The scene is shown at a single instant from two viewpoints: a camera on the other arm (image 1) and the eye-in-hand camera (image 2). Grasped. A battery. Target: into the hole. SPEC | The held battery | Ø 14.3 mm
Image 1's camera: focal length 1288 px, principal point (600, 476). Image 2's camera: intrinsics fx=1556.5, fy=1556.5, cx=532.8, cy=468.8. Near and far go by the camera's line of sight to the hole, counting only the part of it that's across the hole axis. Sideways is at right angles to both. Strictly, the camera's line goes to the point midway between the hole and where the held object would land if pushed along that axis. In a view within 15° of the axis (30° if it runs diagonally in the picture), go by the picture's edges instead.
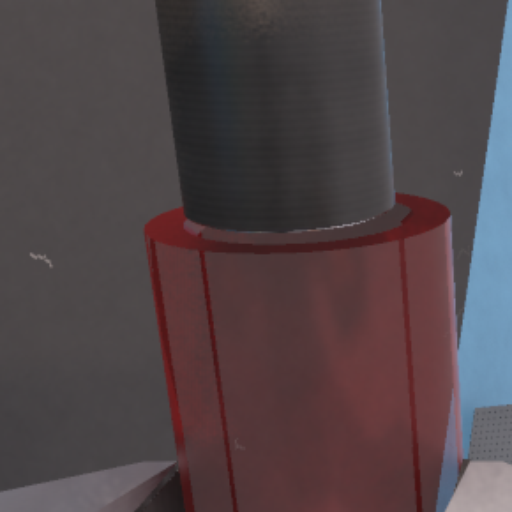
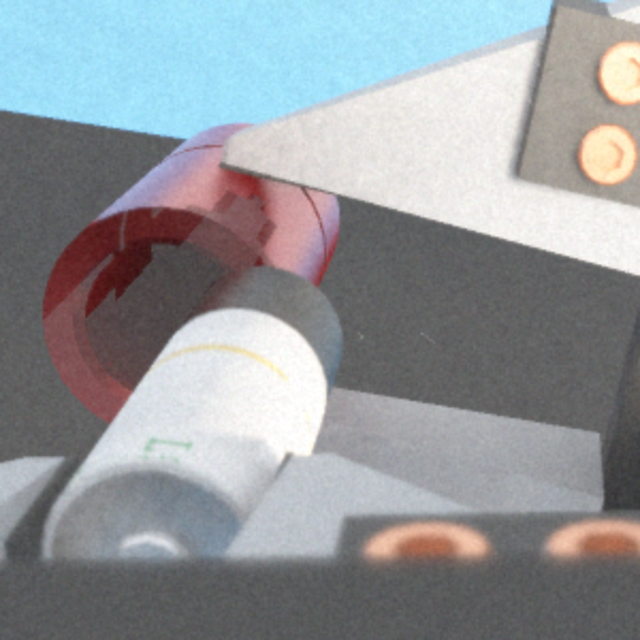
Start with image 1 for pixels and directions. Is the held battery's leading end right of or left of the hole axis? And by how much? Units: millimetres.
0.6 mm left
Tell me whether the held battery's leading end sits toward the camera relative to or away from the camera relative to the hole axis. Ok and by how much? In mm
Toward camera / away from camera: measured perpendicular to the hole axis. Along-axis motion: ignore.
9.8 mm toward
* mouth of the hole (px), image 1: (300, 218)
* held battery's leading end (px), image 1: (291, 212)
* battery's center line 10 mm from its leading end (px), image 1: (276, 62)
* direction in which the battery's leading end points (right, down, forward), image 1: [0.01, 0.92, 0.40]
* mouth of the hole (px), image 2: (165, 327)
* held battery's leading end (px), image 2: (266, 339)
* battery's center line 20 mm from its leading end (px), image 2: (231, 410)
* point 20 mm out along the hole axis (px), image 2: (116, 394)
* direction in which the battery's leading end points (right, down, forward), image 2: [-0.02, -0.36, 0.93]
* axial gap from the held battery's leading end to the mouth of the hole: 2.5 mm
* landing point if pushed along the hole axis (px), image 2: (270, 332)
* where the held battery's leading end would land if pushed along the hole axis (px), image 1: (295, 247)
